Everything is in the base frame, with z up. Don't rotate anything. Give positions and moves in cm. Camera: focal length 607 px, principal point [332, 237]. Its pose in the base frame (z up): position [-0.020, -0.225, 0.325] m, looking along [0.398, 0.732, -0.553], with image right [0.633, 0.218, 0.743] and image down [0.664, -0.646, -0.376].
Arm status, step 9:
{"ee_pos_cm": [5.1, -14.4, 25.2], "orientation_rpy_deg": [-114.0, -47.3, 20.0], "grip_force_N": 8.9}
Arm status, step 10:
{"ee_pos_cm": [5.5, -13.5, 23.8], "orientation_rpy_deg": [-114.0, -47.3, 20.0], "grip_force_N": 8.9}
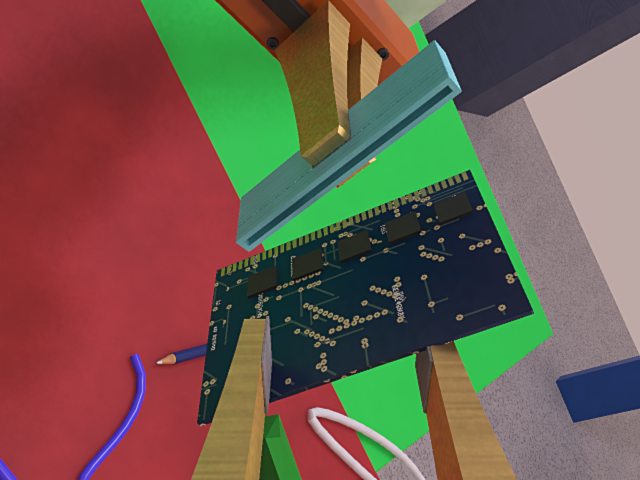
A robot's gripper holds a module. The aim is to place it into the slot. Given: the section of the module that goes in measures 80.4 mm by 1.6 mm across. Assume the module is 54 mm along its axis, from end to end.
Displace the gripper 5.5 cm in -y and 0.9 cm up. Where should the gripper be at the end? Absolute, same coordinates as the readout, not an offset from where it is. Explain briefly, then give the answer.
Now at [5.5, -13.5, 23.8]
Move by [0.0, -5.5, 0.9]
x: 5.5 + 0.0 = 5.5
y: -13.5 - 5.5 = -19.0
z: 23.8 + 0.9 = 24.7
Final answer: [5.5, -19.0, 24.7]
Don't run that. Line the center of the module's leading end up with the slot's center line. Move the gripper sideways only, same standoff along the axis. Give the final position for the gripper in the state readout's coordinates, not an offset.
[4.9, -13.5, 24.4]
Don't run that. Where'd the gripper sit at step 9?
[5.1, -14.4, 25.2]
